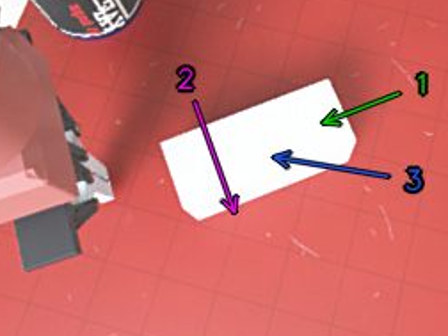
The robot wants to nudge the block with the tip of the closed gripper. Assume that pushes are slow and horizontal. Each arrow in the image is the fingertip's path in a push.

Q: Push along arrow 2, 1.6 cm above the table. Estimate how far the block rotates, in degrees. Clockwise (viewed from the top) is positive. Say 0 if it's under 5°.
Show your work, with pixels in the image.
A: The push goes from (194, 102) to (234, 212).
In the image, it goes mostly down.
The center of mass is at (260, 152).
The push's line passes left of the center of mass.
Pushing down, left of the center of mass, turns it counterclockwise.
Answer: -52
